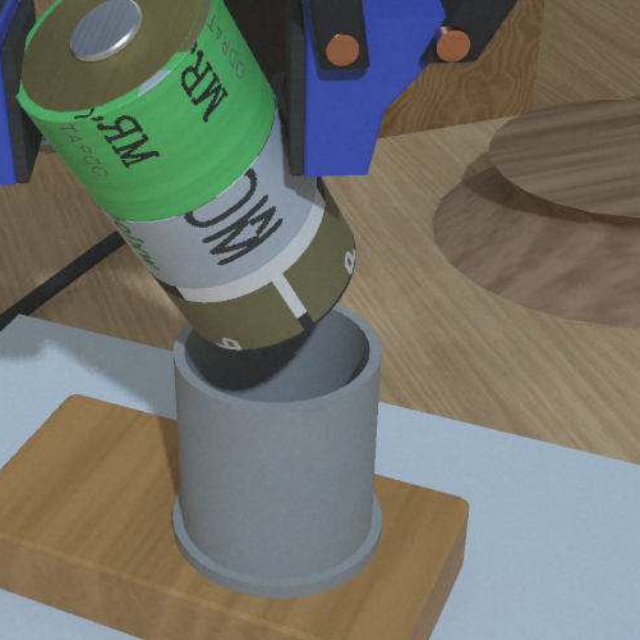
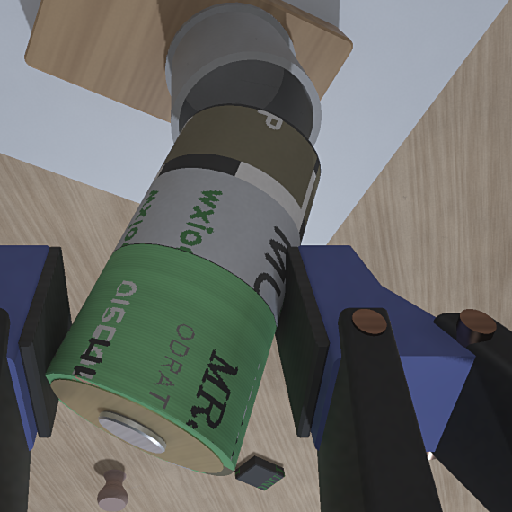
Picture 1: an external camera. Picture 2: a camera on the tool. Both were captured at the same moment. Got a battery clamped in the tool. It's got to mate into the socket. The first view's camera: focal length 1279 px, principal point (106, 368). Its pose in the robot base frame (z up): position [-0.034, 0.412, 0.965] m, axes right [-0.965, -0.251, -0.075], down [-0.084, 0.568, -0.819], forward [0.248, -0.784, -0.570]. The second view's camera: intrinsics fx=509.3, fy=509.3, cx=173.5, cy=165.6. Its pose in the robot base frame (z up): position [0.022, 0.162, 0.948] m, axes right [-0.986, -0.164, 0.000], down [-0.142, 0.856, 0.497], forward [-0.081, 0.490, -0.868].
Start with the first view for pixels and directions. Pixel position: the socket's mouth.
(276, 347)

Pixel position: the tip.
(268, 275)

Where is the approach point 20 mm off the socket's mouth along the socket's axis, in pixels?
(276, 254)

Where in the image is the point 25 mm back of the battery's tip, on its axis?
(210, 187)

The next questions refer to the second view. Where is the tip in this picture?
(248, 158)

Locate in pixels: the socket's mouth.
(245, 124)

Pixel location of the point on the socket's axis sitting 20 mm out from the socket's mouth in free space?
(256, 163)

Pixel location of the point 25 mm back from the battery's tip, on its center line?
(211, 245)

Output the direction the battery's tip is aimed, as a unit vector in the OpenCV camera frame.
[0.38, -0.70, 0.60]

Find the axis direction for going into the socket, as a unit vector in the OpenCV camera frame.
[0.00, -0.50, 0.87]

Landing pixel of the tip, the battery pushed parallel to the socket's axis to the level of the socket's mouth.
(240, 127)

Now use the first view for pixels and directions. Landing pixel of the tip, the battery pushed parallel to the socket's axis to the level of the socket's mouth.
(268, 350)

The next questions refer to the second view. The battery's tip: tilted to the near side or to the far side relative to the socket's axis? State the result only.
Near side

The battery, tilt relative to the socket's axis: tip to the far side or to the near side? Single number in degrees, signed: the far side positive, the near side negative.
-12

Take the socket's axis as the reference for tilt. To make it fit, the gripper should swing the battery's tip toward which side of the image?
Left

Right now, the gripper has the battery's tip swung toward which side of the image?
Right
